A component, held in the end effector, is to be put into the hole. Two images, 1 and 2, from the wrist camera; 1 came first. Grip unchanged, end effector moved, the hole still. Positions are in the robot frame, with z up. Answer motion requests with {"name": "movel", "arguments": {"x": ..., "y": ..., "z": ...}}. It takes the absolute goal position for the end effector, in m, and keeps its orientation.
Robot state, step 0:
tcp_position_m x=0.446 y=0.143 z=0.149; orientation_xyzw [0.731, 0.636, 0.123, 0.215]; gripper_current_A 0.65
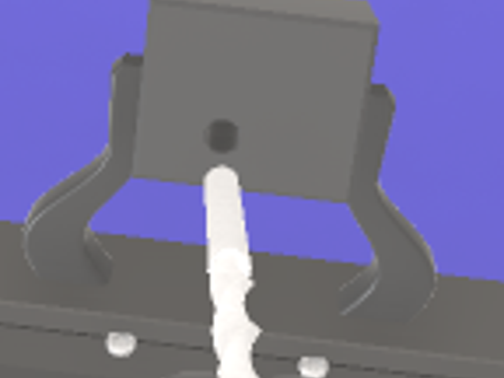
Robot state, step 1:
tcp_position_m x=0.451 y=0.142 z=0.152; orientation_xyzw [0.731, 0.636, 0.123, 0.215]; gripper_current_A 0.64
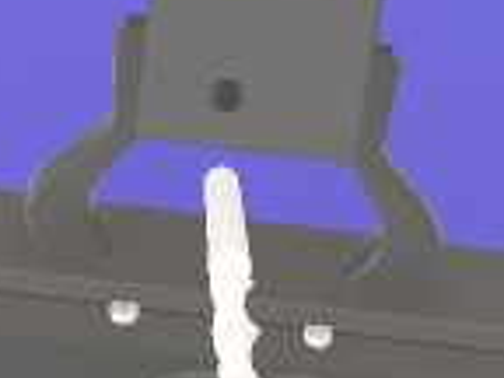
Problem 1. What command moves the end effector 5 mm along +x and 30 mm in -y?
{"name": "movel", "arguments": {"x": 0.456, "y": 0.112, "z": 0.152}}
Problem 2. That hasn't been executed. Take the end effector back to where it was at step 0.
{"name": "movel", "arguments": {"x": 0.446, "y": 0.143, "z": 0.149}}
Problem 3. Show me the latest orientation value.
[0.731, 0.636, 0.123, 0.215]
